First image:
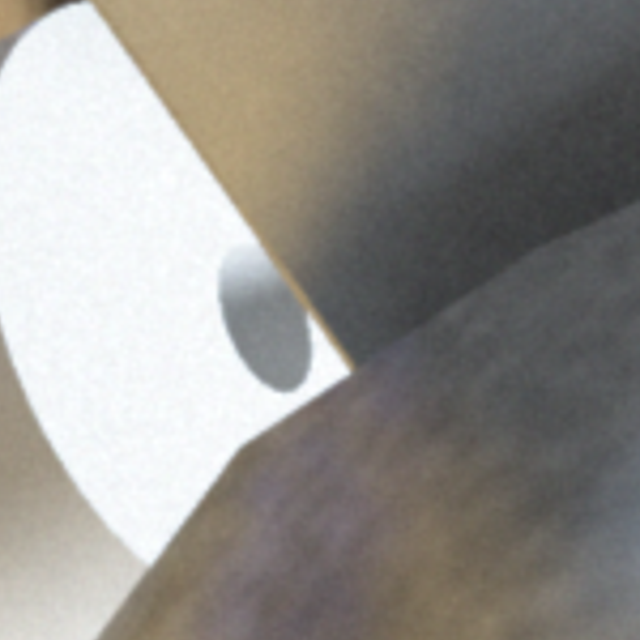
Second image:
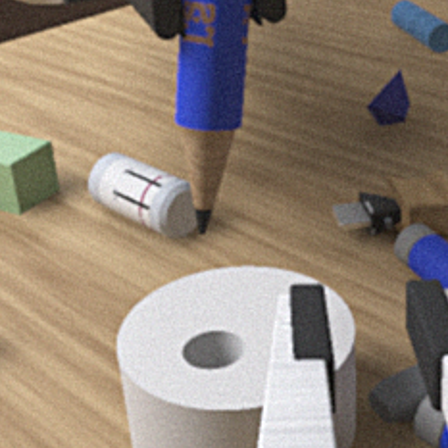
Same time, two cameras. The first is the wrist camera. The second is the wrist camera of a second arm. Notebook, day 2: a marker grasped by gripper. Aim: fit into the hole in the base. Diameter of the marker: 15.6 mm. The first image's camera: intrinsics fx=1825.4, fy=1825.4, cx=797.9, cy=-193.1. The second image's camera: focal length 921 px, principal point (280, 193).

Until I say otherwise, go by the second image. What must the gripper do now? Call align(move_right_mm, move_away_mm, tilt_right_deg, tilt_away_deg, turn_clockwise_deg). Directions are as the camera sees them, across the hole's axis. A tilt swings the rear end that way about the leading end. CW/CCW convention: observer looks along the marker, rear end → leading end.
align(-0.1, 2.6, -9, -9, 0)
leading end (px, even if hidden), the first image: (574, 167)
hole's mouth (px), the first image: (266, 316)
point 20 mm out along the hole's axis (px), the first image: (429, 241)
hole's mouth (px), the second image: (213, 349)
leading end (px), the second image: (202, 233)
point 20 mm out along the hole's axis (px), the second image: (207, 285)
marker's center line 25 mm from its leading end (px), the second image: (208, 132)
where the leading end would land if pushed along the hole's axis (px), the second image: (214, 355)
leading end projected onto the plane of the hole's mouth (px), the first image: (275, 306)
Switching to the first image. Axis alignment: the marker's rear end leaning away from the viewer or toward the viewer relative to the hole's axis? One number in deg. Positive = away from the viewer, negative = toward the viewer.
-11
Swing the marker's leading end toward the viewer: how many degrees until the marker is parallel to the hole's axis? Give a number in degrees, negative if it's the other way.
11
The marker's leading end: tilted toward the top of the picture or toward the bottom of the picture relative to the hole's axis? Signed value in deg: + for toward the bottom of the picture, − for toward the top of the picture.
7
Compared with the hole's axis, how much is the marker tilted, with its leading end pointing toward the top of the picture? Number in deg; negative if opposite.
-7
